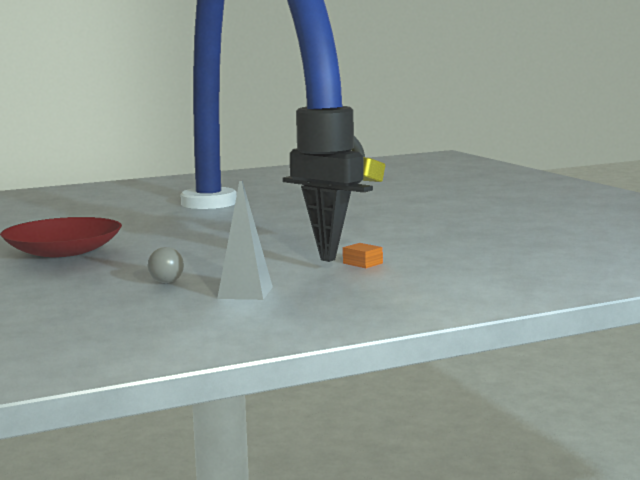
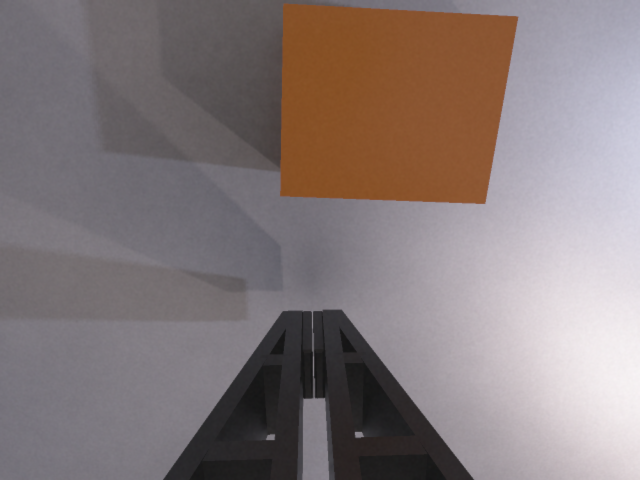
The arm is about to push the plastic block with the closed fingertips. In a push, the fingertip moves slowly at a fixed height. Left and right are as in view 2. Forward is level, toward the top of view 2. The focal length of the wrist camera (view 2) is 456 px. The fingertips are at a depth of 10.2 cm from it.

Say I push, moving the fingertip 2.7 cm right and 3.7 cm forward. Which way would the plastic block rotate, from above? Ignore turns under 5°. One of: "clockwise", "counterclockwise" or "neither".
counterclockwise

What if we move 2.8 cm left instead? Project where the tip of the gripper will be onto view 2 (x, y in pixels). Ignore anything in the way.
(186, 334)
